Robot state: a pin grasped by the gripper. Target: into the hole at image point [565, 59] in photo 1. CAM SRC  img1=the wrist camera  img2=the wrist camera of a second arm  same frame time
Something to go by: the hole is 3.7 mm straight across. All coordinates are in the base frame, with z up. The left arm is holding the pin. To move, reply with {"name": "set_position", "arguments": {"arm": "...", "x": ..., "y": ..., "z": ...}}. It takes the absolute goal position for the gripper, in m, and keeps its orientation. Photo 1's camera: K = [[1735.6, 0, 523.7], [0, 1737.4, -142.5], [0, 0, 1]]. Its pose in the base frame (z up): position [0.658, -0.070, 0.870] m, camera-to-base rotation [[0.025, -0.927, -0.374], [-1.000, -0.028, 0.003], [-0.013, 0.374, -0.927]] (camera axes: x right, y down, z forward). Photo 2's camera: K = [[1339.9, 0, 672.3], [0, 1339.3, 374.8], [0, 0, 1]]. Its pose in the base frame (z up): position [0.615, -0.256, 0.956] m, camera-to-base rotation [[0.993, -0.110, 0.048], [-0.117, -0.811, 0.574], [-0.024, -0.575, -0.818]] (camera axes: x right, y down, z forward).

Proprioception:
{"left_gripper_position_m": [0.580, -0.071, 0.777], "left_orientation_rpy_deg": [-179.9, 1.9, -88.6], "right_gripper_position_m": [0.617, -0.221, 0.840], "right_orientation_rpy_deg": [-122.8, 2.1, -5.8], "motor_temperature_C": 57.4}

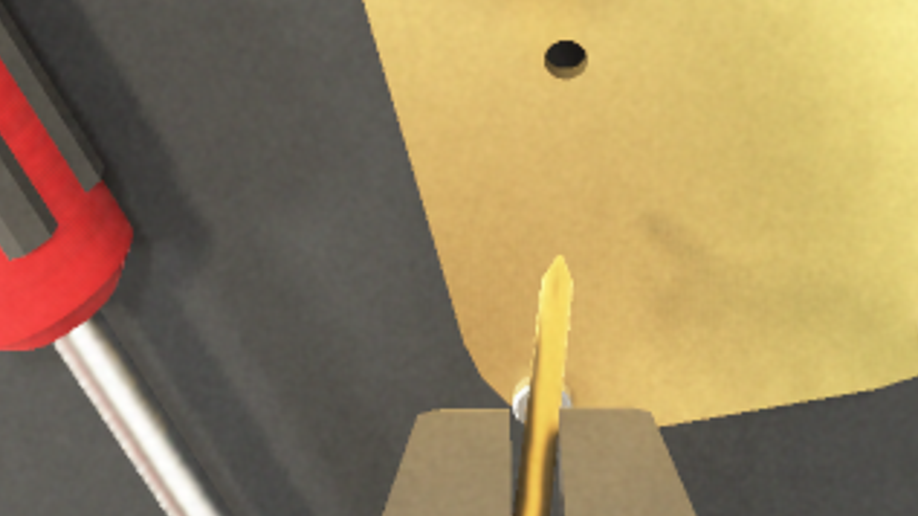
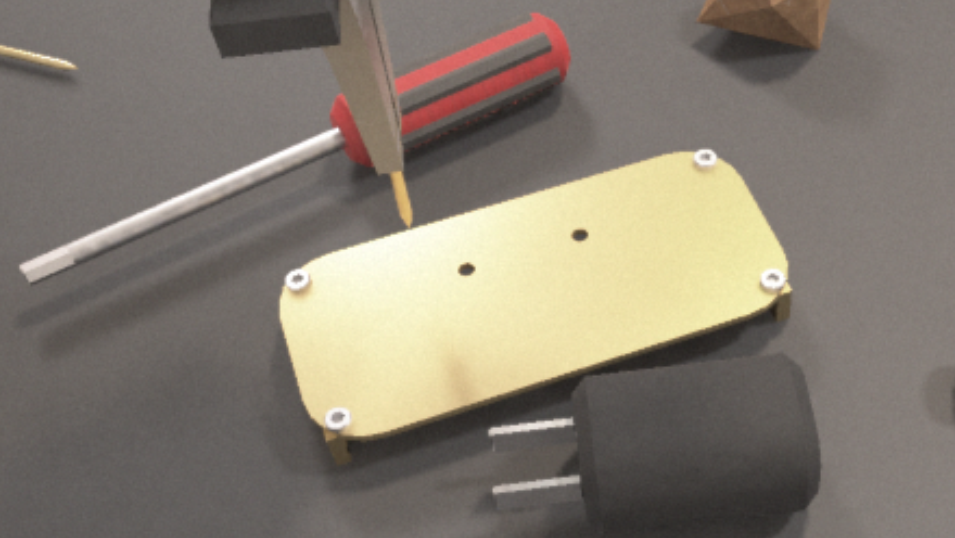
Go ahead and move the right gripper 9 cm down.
{"name": "set_position", "arguments": {"arm": "right", "x": 0.617, "y": -0.221, "z": 0.750}}
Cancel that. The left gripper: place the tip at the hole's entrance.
{"name": "set_position", "arguments": {"arm": "left", "x": 0.589, "y": -0.071, "z": 0.762}}
